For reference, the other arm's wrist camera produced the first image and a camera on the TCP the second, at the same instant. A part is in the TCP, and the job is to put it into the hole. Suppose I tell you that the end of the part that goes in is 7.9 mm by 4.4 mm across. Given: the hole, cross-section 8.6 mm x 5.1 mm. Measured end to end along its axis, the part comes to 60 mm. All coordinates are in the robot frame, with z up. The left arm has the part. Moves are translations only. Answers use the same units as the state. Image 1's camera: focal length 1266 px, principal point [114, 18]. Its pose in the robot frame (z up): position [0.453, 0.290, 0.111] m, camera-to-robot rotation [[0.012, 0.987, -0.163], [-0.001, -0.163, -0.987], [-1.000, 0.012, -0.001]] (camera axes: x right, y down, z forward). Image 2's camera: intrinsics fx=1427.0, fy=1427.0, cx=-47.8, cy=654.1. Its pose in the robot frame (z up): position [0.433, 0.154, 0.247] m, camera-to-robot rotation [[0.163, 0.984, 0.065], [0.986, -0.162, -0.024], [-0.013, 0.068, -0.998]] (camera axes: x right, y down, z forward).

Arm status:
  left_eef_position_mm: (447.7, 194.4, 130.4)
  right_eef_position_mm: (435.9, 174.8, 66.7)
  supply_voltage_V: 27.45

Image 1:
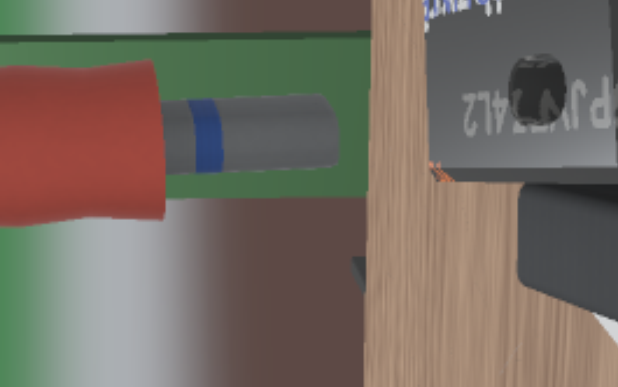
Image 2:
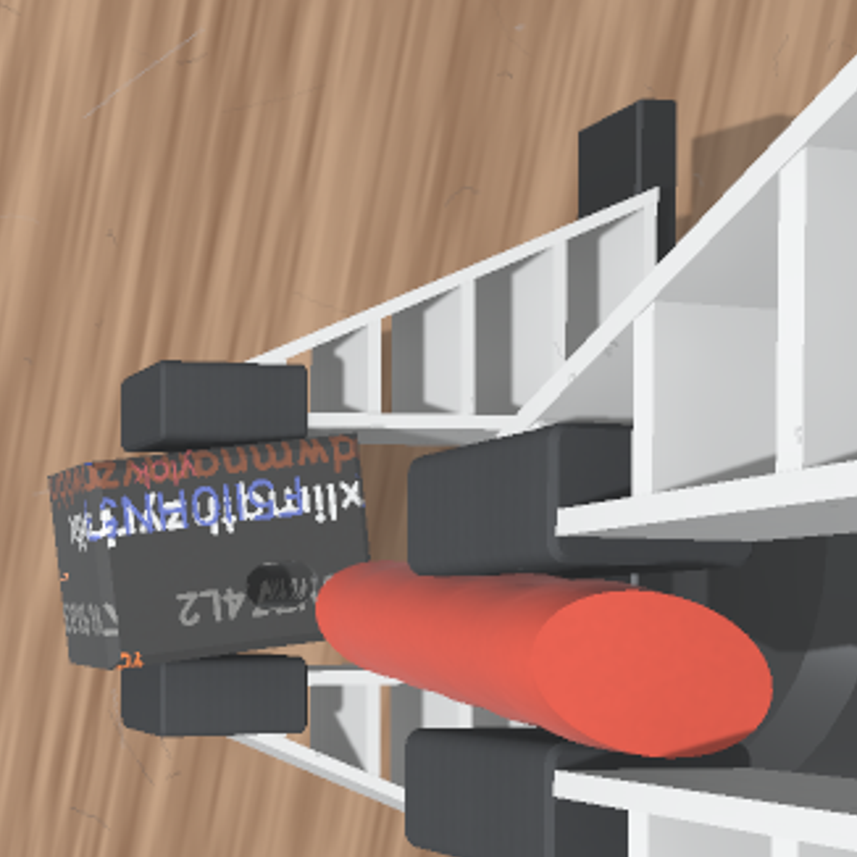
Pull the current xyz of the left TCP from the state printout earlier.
(447.7, 194.4, 130.4)

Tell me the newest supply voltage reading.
27.45 V

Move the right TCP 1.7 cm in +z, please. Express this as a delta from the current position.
(0.0, 0.0, 17.0)
